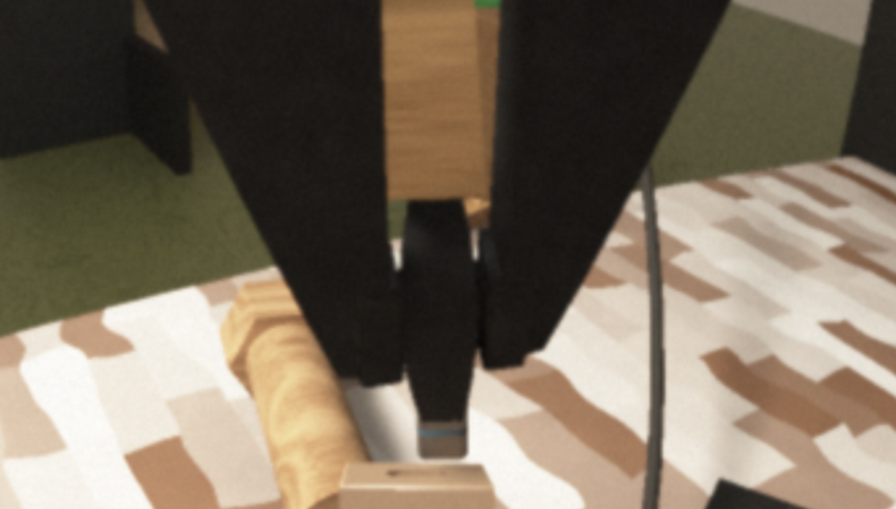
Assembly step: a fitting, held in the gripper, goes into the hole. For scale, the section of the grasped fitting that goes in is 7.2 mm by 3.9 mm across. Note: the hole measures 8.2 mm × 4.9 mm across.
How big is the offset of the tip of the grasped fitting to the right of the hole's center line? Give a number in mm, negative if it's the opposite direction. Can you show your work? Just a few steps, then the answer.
Tip at (443, 453), hole at (416, 473)
Gap along the axis ≈ 2.9 mm
Pushed straight in, it lands at (442, 473)
Its miss has a component of 26.7 px right
Scale that way ≈ 7.18 px/mm
Offset = 26.7 / 7.18 = 3.7 mm
So: 3.7
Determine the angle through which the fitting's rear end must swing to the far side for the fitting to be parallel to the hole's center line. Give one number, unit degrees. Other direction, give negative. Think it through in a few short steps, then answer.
If it were straight, the fitting would be seen about 80° from end-on
It's seen about 57° from end-on
Its rear end leans 80 - 57 = 23° to the near side, so its tip points to the far side
So: 23
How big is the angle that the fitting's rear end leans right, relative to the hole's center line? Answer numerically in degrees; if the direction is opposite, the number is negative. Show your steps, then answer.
Tip at (443, 453)
50 mm back along its center line: (431, 91)
If it were straight, that would be at (446, 91)
The difference has a component of 16.4 px left
At about 7.9 px/mm, that's 16.4 / 7.9 = 2.1 mm
Its rear end leans asin(2.1 / 50) = 2° that way, so its tip points right
So: -2
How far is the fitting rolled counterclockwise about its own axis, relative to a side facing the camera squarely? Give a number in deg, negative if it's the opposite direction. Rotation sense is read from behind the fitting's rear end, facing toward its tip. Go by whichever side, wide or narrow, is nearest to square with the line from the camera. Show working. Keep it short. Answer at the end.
Across its tip, its midline runs from (417, 453) to (469, 452)
Square to the camera, that would run from (417, 454) to (469, 452)
So it's rolled about 2° clockwise
So: -2
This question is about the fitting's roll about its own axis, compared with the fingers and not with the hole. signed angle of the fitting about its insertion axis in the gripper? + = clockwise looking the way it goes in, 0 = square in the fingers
+10°
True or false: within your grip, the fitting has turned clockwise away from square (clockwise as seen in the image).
True
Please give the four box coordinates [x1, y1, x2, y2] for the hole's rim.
[386, 470, 445, 476]
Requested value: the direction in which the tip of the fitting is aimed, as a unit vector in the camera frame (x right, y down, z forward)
[0.04, 0.85, 0.53]
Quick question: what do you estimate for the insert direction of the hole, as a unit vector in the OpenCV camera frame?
[-0.01, 0.99, 0.15]
